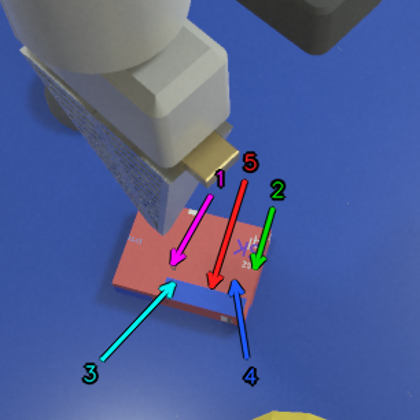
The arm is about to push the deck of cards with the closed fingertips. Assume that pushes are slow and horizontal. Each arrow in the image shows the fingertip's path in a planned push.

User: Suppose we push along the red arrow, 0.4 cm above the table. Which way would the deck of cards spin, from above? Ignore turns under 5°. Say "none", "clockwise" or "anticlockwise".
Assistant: clockwise

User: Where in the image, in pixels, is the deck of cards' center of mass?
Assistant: (193, 261)

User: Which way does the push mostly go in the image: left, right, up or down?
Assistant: down

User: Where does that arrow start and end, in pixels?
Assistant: From (244, 181) to (211, 286)
